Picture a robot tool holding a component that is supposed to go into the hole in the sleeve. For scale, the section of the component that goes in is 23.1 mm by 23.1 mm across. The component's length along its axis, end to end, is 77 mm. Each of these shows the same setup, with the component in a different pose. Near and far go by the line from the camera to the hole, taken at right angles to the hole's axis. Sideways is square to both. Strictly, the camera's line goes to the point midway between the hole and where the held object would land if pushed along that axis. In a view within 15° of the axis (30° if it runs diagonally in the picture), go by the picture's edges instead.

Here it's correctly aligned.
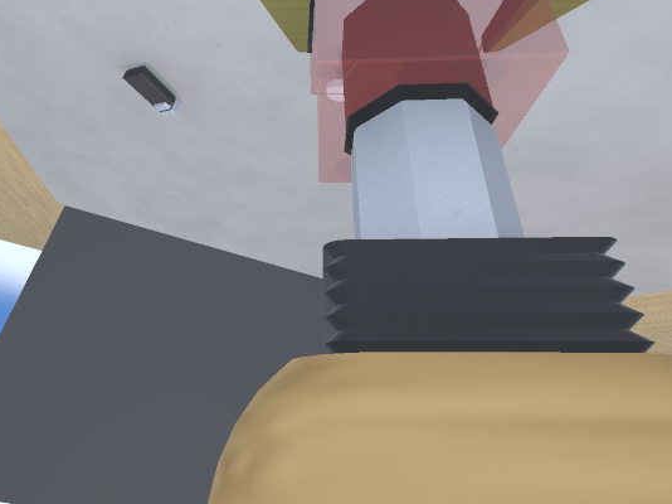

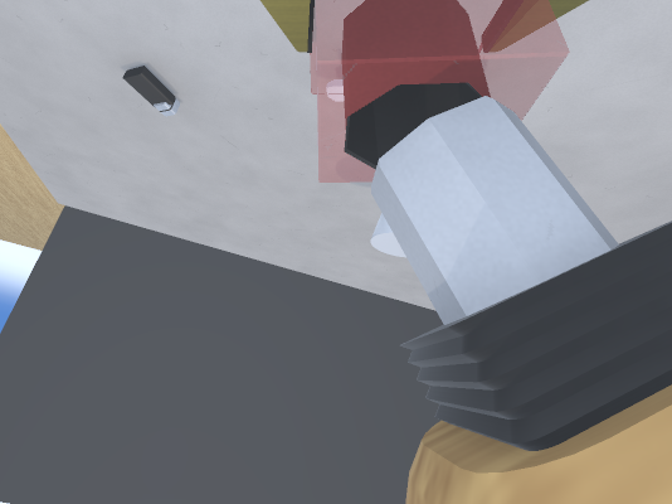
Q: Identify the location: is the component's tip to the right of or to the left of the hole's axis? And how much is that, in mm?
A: Right, 3 mm
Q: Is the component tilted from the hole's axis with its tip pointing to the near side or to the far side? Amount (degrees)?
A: Near side, 11°
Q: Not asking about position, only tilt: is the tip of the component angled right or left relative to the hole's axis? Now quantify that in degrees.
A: Left, 21°
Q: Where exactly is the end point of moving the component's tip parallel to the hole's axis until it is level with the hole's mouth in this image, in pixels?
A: (430, 118)
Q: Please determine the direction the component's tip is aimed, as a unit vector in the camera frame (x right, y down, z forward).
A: [-0.39, -0.84, 0.38]

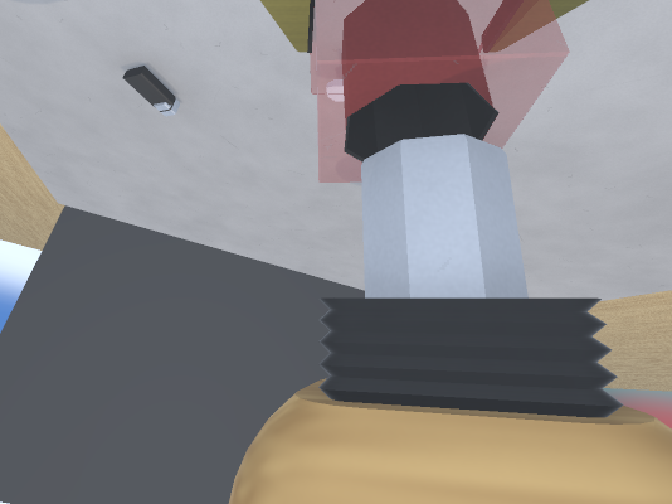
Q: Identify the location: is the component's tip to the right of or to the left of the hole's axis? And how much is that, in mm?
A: Right, 1 mm
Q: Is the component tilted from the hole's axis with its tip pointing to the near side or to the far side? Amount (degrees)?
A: Near side, 8°
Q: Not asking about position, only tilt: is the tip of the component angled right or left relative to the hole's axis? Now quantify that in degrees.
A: Right, 4°
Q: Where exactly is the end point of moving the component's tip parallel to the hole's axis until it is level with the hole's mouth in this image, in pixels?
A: (425, 141)
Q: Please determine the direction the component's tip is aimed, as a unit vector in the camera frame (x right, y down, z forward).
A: [0.02, -0.95, 0.31]

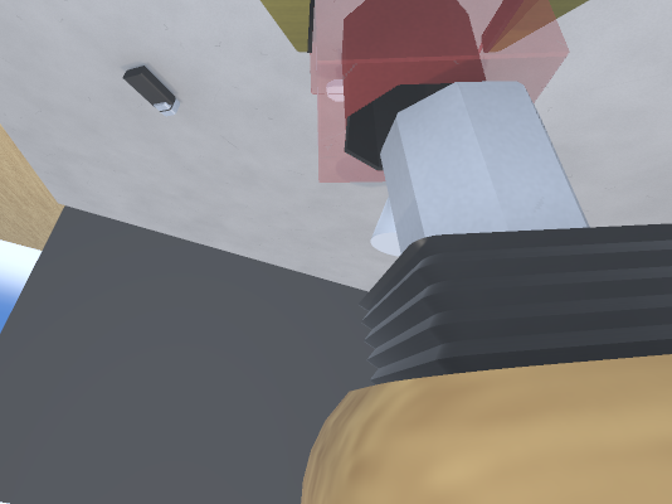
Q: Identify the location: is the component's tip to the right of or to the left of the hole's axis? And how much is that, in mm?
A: Right, 6 mm
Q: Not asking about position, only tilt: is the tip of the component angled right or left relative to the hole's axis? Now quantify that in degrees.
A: Left, 5°
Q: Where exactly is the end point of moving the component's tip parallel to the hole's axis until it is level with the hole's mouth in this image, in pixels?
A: (451, 116)
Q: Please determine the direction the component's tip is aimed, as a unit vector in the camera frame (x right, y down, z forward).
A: [-0.08, -0.89, 0.46]

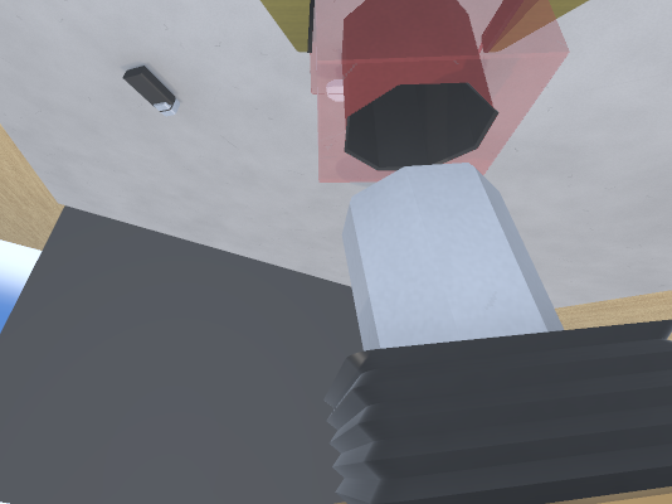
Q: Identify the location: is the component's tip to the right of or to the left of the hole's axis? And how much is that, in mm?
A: Left, 2 mm
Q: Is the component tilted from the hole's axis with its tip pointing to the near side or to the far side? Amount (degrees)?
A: Far side, 5°
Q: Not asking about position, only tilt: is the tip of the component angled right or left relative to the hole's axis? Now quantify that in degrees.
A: Left, 8°
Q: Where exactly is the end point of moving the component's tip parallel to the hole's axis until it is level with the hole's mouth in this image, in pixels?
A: (404, 131)
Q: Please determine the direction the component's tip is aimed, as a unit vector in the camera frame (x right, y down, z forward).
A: [-0.10, -0.83, 0.56]

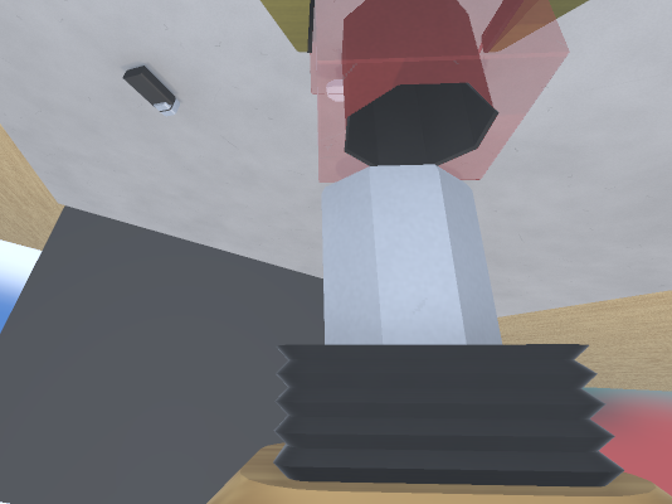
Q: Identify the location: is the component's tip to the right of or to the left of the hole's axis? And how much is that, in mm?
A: Left, 6 mm
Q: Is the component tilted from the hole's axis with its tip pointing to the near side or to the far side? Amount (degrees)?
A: Near side, 3°
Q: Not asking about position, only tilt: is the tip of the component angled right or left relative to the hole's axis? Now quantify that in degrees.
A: Right, 1°
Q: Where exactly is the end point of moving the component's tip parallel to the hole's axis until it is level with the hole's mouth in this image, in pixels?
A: (384, 136)
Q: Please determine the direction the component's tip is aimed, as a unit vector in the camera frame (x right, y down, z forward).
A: [0.00, -0.91, 0.41]

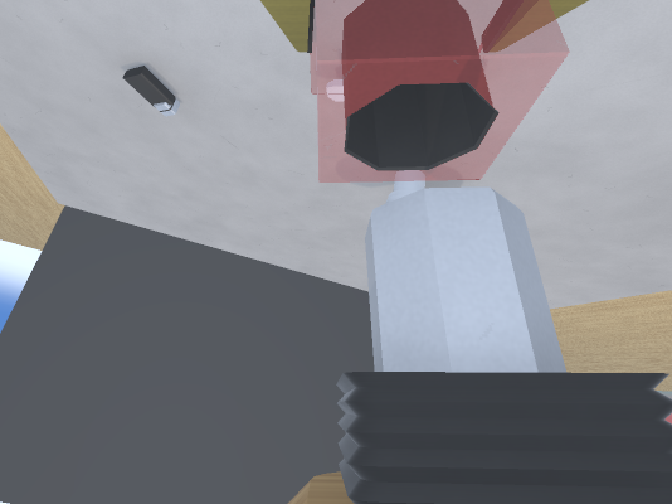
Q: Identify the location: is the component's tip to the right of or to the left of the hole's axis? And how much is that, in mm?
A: Right, 1 mm
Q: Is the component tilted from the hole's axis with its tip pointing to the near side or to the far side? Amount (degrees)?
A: 0°
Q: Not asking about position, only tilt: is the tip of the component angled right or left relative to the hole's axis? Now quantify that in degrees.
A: 0°
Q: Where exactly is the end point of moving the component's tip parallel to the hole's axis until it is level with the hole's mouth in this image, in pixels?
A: (424, 141)
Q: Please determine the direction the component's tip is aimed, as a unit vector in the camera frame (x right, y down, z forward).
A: [0.01, -0.89, 0.45]

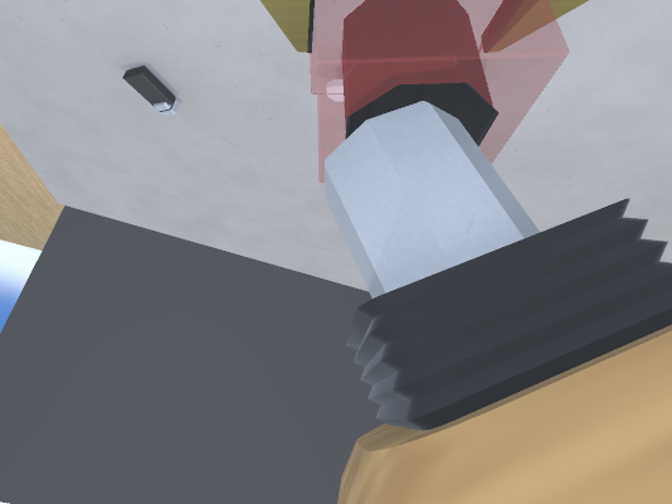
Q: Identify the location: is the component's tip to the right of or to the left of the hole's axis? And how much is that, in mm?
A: Left, 6 mm
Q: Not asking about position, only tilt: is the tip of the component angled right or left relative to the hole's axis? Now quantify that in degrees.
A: Left, 20°
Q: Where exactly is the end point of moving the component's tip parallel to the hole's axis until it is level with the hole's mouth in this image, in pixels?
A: (382, 127)
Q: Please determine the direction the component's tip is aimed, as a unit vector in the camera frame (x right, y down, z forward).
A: [-0.35, -0.82, 0.46]
